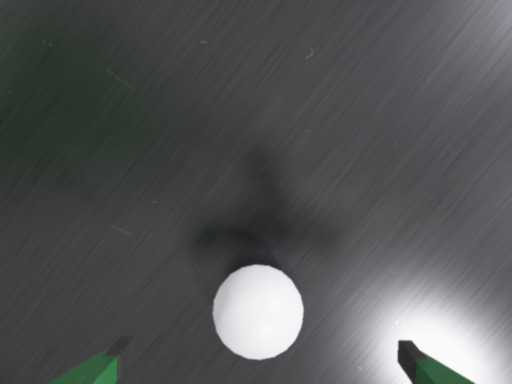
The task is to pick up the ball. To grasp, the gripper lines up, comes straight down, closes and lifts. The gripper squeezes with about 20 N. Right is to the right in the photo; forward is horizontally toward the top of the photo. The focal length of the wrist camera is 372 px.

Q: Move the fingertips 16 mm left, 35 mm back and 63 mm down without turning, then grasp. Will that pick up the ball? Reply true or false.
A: false

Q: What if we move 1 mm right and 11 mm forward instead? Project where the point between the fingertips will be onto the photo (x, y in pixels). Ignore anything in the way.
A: (267, 321)
